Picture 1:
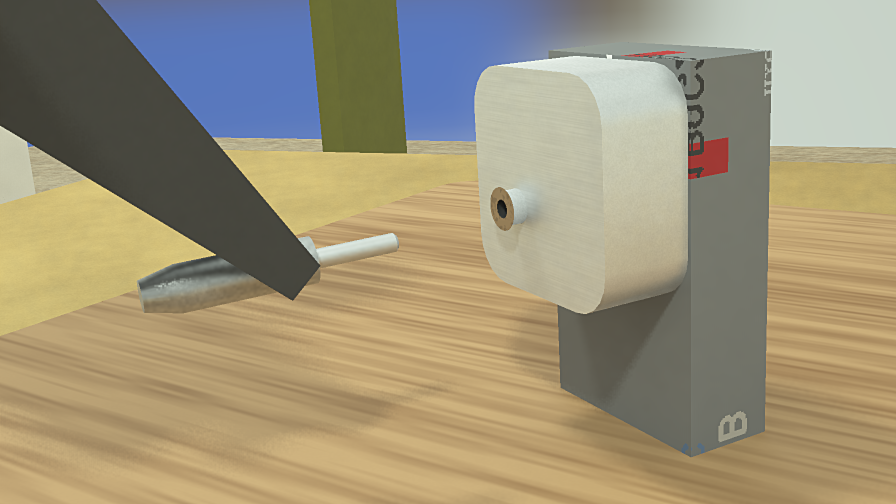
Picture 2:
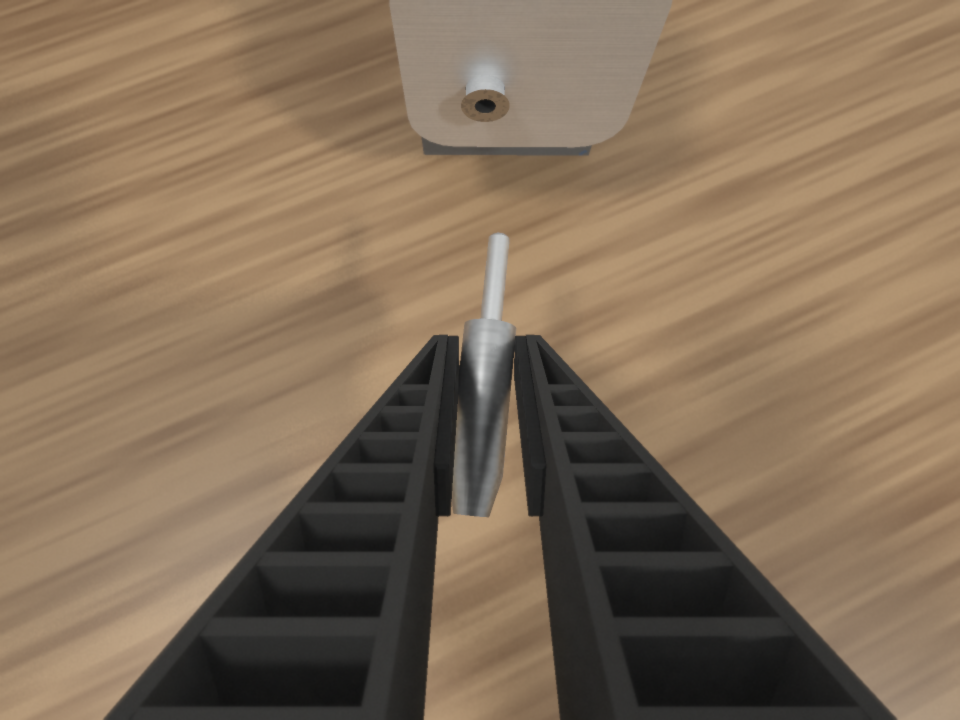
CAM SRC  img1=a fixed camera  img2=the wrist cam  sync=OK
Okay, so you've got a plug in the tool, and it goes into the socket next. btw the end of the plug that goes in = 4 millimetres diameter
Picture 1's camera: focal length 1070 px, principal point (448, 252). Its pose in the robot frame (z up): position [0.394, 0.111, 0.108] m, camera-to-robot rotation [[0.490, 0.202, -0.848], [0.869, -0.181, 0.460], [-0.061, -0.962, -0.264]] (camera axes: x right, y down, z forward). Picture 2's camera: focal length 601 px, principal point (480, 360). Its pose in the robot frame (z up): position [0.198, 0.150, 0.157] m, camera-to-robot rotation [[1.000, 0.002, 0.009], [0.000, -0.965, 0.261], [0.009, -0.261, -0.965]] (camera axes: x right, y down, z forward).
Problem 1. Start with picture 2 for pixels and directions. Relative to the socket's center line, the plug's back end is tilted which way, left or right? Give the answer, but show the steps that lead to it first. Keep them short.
Tip at (499, 235)
50 mm back along its center line: (472, 504)
If it were straight, that would be at (501, 506)
The difference has a component of 29.8 px left
At about 5.87 px/mm, that's 29.8 / 5.87 = 5.1 mm
Its back end leans asin(5.1 / 50) = 6° that way, so its tip points right
Final answer: Left

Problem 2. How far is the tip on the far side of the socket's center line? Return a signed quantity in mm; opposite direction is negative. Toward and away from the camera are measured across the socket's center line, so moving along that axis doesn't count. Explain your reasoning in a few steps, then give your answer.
Picture 2: tip at (499, 235), socket at (485, 106)
Picture 1: tip at (396, 241), socket at (502, 208)
Let g be the gap along the axis, d the offset away from picture 2's camera, and s the offset to the right in picture 2
s ≈ 2.6 mm
In picture 2 it looks 22.7 mm out along the axis: 0.79 g + 0.62 d - 0.01 s = 22.7
In picture 1 it looks 2.5 mm across the axis (down is positive): 0.97 d + 0.23 s = 2.5
Solving: g = 27.2 mm, d = 2.0 mm
Final answer: 2.0

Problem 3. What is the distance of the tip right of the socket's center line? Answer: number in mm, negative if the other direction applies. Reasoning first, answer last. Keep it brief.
Tip at (499, 235), socket at (485, 106)
Gap along the axis ≈ 27.4 mm
Pushed straight in, it lands at (498, 112)
Its miss has a component of 13.0 px right
Scale that way ≈ 4.99 px/mm
Offset = 13.0 / 4.99 = 2.6 mm
Final answer: 2.6

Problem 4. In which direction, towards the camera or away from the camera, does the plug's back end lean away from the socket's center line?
Away
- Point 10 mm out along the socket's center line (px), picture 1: (462, 216)
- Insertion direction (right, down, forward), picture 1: [0.87, -0.18, 0.46]
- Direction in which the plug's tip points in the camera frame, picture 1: [0.91, -0.20, 0.36]
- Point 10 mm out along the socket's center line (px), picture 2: (485, 150)
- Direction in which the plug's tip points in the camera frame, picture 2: [0.10, -0.97, 0.22]
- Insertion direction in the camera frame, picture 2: [0.00, -0.97, 0.26]
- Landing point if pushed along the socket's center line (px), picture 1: (509, 219)
